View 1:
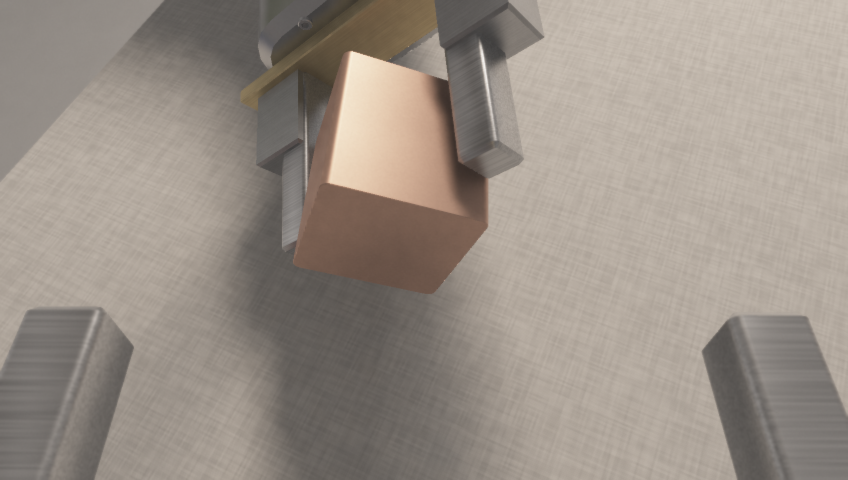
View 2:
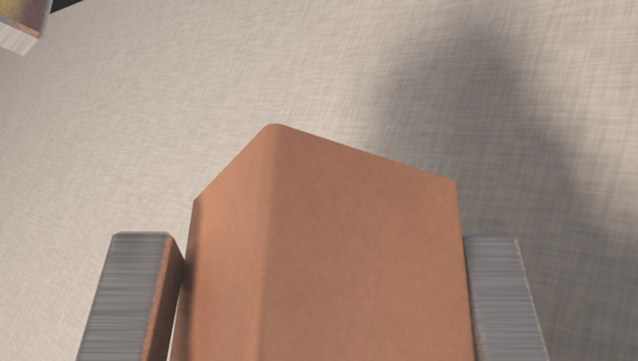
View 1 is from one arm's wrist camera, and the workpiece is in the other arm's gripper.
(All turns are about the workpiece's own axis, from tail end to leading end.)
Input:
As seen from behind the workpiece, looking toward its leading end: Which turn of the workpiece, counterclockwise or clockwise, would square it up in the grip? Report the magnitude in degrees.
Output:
Counterclockwise, 30°
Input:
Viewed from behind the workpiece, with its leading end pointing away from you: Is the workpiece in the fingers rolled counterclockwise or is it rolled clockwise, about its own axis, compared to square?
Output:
Clockwise
